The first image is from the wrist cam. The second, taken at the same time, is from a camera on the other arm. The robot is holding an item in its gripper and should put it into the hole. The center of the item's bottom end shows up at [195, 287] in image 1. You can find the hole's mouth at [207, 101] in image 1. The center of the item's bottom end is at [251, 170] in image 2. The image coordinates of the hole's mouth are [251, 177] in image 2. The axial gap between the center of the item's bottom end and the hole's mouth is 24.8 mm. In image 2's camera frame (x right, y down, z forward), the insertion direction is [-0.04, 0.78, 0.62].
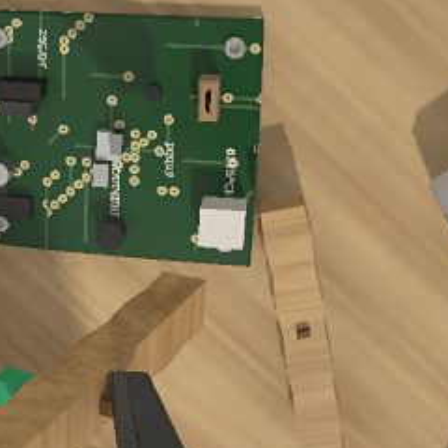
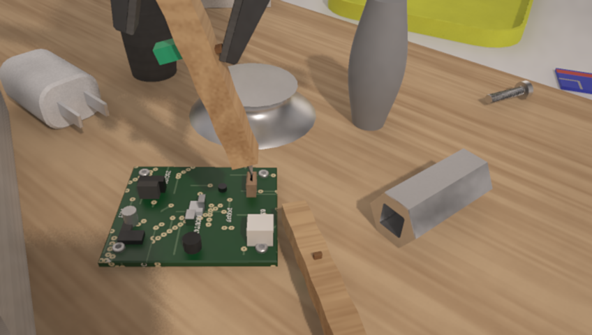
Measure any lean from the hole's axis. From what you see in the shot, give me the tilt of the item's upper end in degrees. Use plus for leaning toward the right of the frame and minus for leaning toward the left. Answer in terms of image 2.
-17°
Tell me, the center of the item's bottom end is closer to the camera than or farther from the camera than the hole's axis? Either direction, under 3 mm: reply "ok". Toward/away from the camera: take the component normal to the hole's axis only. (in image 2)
Closer
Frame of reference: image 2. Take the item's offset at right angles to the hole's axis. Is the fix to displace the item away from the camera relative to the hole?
Yes
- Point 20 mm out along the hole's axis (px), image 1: [197, 127]
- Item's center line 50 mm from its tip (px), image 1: [37, 432]
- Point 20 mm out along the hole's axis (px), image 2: [250, 133]
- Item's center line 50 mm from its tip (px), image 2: [186, 15]
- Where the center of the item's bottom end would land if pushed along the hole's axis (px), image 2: [252, 228]
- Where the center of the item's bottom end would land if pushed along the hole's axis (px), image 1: [208, 236]
